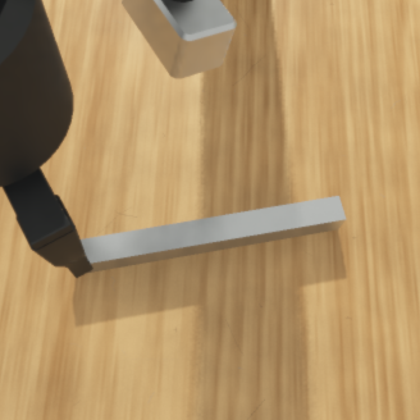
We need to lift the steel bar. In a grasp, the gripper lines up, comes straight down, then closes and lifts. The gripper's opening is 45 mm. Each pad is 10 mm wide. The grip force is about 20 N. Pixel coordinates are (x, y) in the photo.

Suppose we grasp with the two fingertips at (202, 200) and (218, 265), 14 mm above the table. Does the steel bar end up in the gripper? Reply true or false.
true
